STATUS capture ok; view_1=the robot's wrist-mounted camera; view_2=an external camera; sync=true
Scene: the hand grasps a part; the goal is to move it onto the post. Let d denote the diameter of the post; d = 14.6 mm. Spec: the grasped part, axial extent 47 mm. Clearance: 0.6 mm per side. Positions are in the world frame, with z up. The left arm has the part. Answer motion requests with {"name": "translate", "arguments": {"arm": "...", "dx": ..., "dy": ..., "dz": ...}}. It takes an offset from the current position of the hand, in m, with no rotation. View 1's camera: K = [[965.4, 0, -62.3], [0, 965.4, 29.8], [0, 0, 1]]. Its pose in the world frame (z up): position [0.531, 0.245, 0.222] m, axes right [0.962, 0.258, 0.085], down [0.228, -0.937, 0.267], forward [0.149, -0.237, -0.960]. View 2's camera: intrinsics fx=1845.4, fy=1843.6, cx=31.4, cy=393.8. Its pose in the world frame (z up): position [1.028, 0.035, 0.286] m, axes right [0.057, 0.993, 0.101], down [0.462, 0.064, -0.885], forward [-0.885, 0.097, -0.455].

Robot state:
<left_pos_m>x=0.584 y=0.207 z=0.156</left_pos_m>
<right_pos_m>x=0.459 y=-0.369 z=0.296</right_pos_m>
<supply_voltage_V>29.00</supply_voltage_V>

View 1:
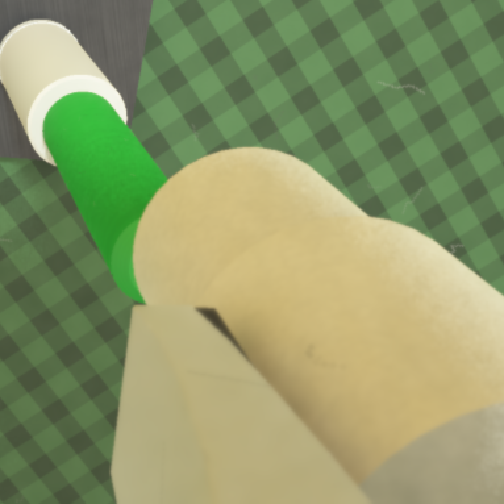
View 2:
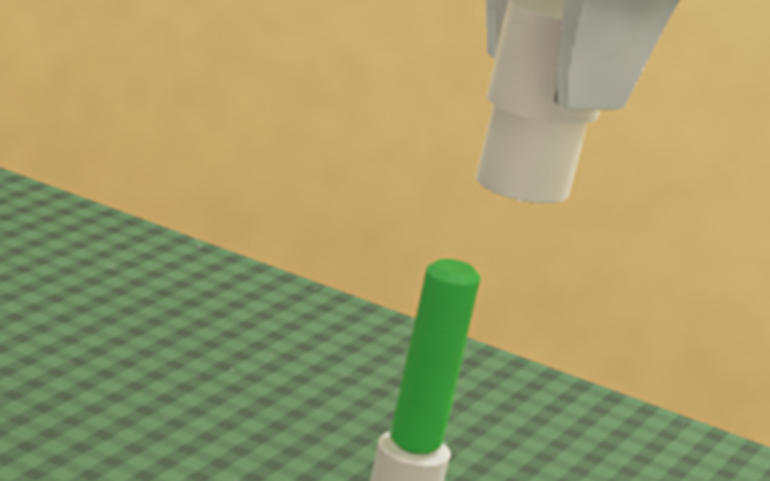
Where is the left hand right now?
x=0.584 y=0.207 z=0.156
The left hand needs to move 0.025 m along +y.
{"name": "translate", "arguments": {"arm": "left", "dx": 0.000, "dy": 0.025, "dz": 0.000}}
